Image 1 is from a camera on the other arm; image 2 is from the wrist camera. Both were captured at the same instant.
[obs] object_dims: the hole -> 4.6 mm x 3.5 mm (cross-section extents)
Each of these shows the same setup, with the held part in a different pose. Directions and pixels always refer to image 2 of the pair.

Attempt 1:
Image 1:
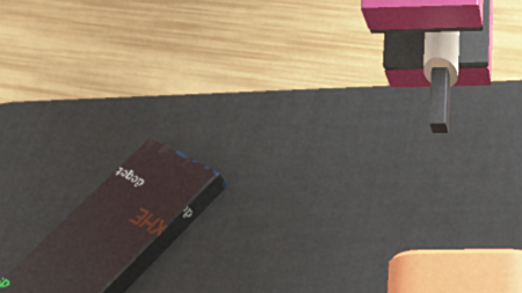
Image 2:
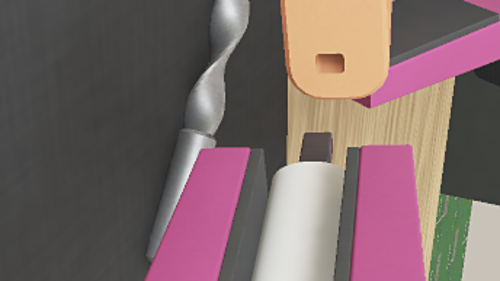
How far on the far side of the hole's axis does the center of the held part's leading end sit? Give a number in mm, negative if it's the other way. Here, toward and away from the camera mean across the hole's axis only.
0.0
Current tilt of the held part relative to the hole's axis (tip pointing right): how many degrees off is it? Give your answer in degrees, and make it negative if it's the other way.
0.0
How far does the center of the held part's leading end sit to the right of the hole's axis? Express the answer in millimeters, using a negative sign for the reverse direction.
0.0

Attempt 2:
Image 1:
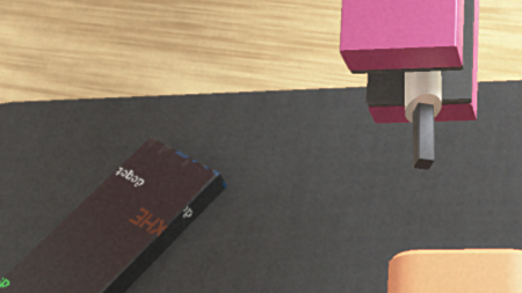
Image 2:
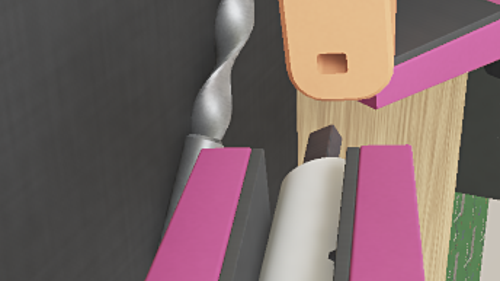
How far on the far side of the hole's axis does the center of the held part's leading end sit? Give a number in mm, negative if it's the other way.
2.4
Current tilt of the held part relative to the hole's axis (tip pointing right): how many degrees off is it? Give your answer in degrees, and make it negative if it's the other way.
1.7
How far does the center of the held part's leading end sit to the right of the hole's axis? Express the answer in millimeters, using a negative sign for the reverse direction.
0.6
